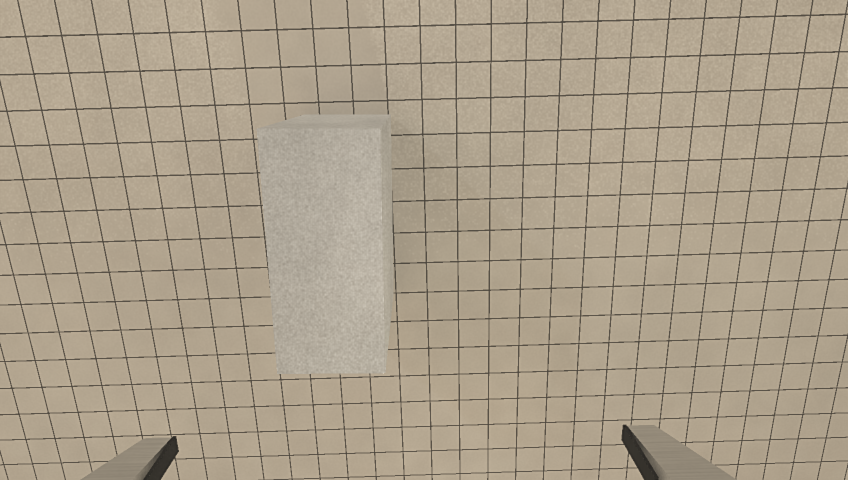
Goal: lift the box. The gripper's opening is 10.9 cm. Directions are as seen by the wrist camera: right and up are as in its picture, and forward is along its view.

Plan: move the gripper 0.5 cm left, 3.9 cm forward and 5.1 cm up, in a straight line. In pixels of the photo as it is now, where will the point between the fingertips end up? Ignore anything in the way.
(389, 233)

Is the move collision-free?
Yes

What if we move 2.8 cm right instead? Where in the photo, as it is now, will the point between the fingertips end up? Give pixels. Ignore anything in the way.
(513, 438)

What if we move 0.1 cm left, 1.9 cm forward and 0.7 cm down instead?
(400, 439)

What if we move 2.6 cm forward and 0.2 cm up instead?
(404, 398)
